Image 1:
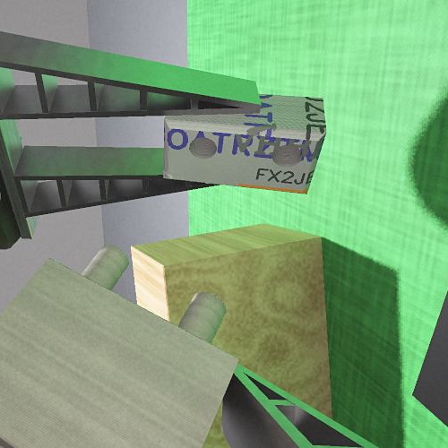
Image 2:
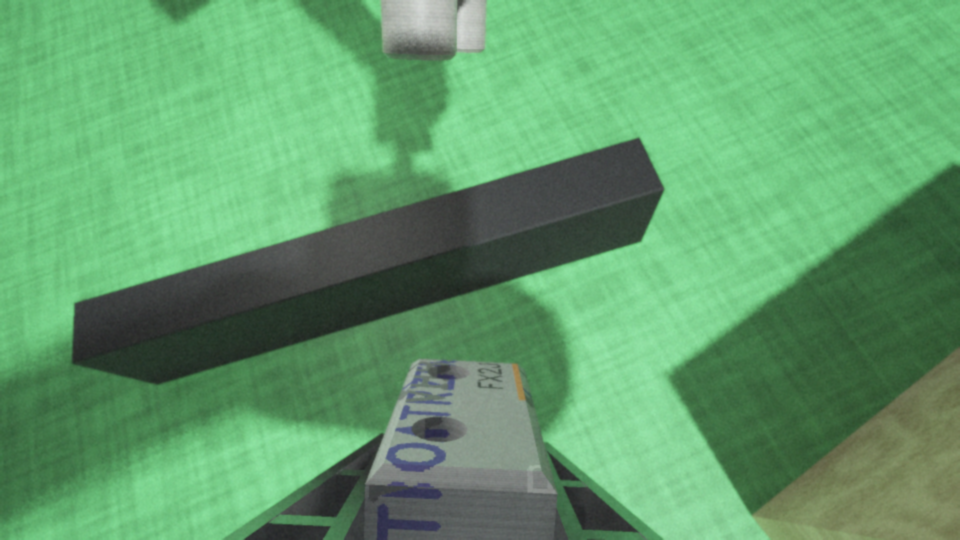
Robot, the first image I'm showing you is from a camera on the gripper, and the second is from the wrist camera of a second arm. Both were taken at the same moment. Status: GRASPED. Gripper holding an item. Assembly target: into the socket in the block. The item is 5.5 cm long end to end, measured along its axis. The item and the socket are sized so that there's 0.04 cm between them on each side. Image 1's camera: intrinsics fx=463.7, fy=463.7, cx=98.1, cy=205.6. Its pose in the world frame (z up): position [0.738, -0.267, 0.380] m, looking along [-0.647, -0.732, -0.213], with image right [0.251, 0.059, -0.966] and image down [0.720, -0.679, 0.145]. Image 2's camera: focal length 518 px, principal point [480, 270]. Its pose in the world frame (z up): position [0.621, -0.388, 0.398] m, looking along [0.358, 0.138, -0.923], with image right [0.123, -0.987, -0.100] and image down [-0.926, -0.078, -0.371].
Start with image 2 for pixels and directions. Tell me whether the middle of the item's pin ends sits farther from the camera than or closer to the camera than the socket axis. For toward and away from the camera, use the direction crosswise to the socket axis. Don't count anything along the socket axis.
Closer

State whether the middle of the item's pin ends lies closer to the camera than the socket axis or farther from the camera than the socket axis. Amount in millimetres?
Closer, 18.3 mm

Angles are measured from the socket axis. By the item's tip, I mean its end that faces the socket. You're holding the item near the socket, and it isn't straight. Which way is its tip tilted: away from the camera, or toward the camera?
away

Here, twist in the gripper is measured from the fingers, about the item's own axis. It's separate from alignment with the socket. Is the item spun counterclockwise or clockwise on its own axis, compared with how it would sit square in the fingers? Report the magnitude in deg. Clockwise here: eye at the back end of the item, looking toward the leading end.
Counterclockwise, 0.3°

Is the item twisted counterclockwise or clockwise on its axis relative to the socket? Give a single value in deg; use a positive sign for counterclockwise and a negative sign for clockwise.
-7.0

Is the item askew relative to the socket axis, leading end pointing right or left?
Right

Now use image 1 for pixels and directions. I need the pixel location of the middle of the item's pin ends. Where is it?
[161, 278]

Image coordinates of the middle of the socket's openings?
[244, 152]

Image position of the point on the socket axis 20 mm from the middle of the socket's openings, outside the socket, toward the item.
[240, 191]

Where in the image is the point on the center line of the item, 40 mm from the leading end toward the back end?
[80, 408]

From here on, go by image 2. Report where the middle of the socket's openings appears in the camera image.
[444, 396]

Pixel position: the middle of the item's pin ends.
[443, 54]

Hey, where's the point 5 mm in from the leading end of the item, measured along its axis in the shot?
[443, 16]

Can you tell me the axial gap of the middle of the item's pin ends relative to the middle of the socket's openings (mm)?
59.7 mm

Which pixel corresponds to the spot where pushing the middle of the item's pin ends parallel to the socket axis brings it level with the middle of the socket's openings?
[426, 440]

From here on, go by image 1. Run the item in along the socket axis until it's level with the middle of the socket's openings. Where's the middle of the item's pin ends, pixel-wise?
[190, 142]

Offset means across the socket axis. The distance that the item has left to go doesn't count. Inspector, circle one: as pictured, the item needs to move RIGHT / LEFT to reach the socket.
Right

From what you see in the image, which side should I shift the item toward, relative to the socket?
The right
